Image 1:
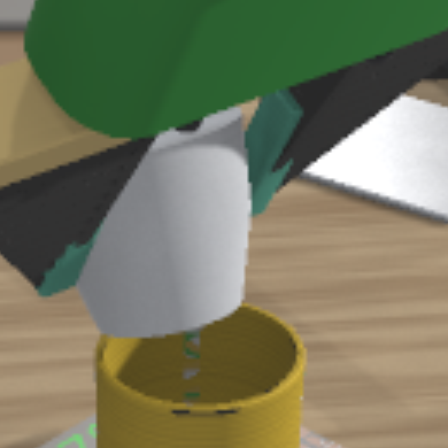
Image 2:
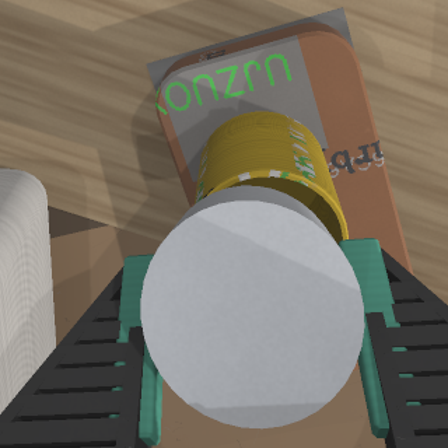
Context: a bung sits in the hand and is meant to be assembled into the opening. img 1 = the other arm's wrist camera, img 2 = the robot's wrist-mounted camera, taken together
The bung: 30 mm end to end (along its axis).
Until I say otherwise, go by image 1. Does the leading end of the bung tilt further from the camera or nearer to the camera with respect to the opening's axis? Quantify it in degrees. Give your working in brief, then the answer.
If it were straight, the bung would be seen about 59° from end-on
It's seen about 74° from end-on
Its back end leans 74 - 59 = 15° further from the camera, so its leading end points nearer to the camera
=> Nearer, 15 degrees

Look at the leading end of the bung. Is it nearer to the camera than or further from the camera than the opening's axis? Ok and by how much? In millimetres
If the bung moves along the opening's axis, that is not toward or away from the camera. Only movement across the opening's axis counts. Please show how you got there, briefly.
Image 1: leading end at (169, 312), opening at (199, 350)
Image 2: leading end at (251, 247), opening at (268, 242)
Let g be the gap along the axis, d the offset away from image 1's camera, and s the offset to the right in image 1
s ≈ -5.1 mm
In image 1 it looks 6.1 mm out along the axis: 0.84 g + 0.54 d + 0.01 s = 6.1
In image 2 it looks 0.9 mm out along the axis: 0.58 g - 0.65 d + 0.49 s = 0.9
Solving: g = 6.8 mm, d = 0.8 mm
=> Further, 0.8 mm

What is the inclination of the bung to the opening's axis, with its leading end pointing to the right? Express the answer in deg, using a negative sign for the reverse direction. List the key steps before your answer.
Leading end at (169, 312)
20 mm back along its center line: (146, 192)
If it were straight, that would be at (170, 201)
The difference has a component of 24.5 px to the left
At about 6.38 px/mm, that's 24.5 / 6.38 = 3.8 mm
Its back end leans asin(3.8 / 20) = 11° that way, so its leading end points to the right
=> +11
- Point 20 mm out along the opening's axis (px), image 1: (202, 242)
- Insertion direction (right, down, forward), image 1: [0.05, 0.78, 0.63]
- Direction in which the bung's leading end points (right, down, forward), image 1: [0.22, 0.90, 0.38]
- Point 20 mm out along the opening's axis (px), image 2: (274, 310)
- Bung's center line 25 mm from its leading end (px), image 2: (250, 299)
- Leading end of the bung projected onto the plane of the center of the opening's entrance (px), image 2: (250, 228)
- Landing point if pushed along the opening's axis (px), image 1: (168, 347)
